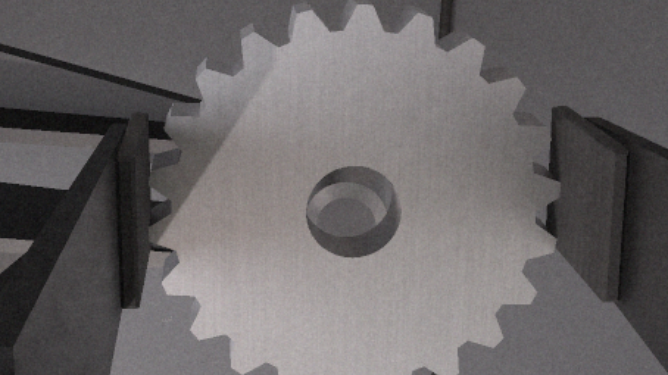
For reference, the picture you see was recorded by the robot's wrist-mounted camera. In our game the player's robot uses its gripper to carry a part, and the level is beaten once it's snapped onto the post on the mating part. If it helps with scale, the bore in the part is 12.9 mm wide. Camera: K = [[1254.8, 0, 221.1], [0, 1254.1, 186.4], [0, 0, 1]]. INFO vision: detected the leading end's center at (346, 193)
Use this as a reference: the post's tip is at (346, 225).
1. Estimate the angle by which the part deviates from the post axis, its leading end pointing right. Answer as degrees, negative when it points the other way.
-6

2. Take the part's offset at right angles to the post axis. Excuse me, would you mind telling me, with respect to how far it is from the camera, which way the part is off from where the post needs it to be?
Too near the camera

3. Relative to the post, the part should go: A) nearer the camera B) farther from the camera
B

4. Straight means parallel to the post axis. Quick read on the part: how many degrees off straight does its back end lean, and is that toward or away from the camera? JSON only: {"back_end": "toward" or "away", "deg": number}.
{"back_end": "toward", "deg": 6}

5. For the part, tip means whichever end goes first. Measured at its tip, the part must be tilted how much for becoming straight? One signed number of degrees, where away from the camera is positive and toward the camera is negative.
-6°

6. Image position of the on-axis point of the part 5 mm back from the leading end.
(350, 202)

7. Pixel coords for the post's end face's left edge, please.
(316, 224)

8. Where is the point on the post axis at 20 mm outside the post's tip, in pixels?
(344, 281)

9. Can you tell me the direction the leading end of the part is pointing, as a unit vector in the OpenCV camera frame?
[0.00, -0.25, 0.97]

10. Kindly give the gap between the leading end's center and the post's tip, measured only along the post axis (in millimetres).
8 mm

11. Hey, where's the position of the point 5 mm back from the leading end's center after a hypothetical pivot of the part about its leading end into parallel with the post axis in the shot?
(346, 206)

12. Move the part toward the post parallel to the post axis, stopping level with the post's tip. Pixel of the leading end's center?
(347, 175)
